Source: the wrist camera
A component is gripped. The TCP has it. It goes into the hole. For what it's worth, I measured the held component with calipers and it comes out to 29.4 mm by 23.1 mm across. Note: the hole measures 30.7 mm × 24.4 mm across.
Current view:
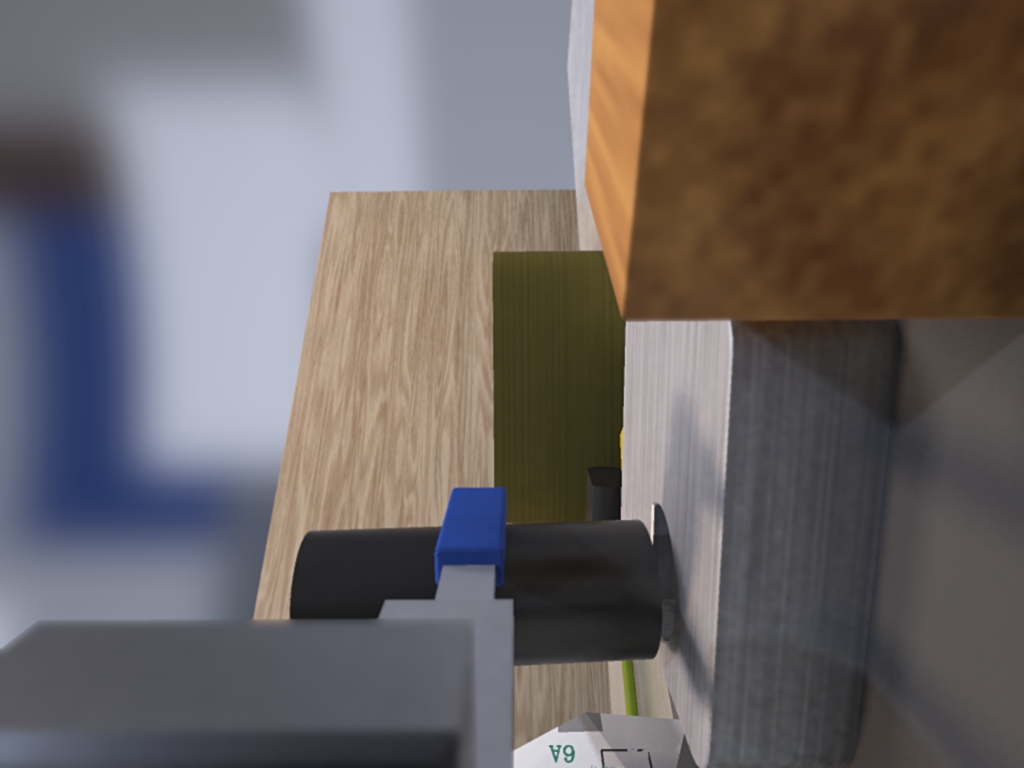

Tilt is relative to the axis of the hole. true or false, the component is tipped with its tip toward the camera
false
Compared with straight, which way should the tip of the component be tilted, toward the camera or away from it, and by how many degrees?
Toward the camera, 3.7°
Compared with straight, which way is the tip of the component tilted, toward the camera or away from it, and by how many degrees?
Away from the camera, 3.7°
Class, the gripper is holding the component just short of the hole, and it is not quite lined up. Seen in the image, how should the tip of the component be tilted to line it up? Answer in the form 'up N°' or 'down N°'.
down 1.9°
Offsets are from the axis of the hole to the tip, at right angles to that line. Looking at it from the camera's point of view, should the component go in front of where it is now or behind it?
behind
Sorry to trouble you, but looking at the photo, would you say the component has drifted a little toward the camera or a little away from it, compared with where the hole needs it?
toward
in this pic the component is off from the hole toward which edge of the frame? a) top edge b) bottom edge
b
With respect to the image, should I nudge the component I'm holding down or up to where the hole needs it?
up
